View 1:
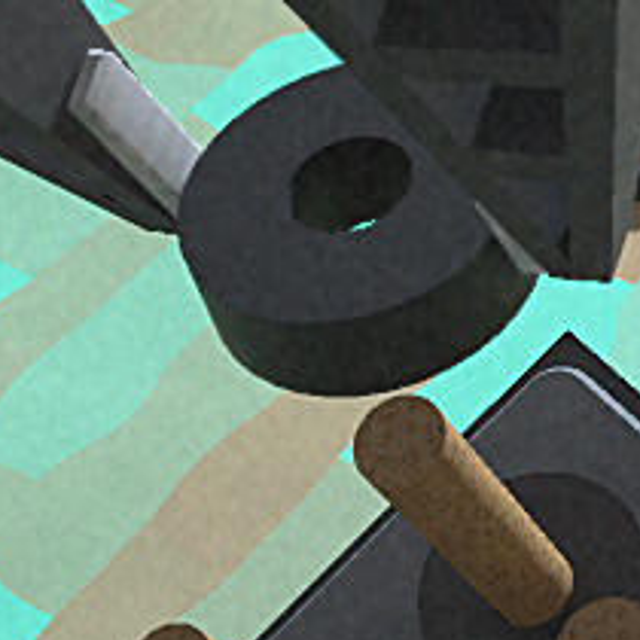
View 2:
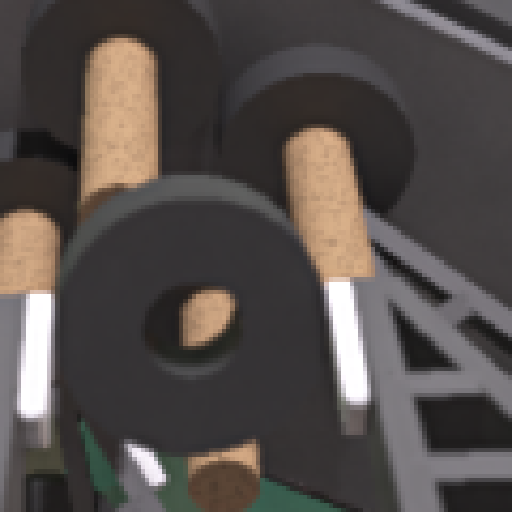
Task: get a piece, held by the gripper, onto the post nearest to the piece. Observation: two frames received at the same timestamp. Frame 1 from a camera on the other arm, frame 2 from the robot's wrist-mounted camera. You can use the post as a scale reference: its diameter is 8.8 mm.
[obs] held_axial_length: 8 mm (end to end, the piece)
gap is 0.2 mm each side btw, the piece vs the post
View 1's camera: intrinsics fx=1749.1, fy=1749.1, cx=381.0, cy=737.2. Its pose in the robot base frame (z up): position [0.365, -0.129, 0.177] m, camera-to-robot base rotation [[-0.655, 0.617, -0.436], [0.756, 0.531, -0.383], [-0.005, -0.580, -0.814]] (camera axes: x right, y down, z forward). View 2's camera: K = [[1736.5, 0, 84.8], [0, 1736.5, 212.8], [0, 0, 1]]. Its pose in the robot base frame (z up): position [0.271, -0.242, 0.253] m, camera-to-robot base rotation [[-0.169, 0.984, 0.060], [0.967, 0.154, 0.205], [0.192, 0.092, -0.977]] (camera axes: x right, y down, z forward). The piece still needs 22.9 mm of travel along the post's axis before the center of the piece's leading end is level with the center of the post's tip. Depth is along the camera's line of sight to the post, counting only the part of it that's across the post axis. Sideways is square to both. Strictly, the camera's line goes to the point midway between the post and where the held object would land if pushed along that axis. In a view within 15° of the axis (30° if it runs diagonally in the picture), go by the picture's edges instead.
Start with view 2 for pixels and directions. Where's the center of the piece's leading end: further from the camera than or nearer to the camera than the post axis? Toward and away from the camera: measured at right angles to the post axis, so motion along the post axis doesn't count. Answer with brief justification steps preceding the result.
View 2: leading end at [185, 300], post at [119, 218]
View 1: leading end at [376, 265], post at [398, 440]
Let g be the gap along the axis, d the offset away from view 2's camera, and s the offset to the right in view 2
s ≈ 6.6 mm
In view 2 it looks 7.8 mm out along the axis: 0.53 g + 0.85 d - 0.03 s = 7.8
In view 1 it looks 10.4 mm out along the axis: 0.57 g - 0.41 d - 0.71 s = 10.4
Solving: g = 22.9 mm, d = -4.9 mm
Answer: nearer

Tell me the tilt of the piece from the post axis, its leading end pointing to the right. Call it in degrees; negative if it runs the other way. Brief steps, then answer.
Leading end at [185, 300]
10 mm back along its center line: [194, 338]
If it were straight, that would be at [188, 363]
The difference has a component of 7.0 px to the right
At about 11.01 px/mm, that's 7.0 / 11.01 = 0.6 mm
Its tail end leans asin(0.6 / 10) = 3° that way, so its leading end points to the left
Answer: -3

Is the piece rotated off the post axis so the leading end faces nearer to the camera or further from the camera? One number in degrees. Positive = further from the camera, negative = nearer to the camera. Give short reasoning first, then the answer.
If it were straight, the piece would be seen about 35° from end-on
It's seen about 20° from end-on
Its tail end leans 35 - 20 = 15° nearer to the camera, so its leading end points further from the camera
Answer: 15

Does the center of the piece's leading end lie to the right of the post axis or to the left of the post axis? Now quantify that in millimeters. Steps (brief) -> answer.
Leading end at [185, 300], post at [119, 218]
Gap along the axis ≈ 22.9 mm
Pushed straight on, it lands at [179, 179]
Its miss has a component of 61.1 px to the right
Scale that way ≈ 9.25 px/mm
Offset = 61.1 / 9.25 = 6.6 mm
Answer: 6.6 mm right
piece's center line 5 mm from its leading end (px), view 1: [359, 215]
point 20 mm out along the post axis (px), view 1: [296, 328]
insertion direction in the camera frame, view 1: [0.40, 0.28, 0.87]
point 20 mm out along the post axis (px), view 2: [118, 325]
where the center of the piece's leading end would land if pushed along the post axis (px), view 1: [484, 403]
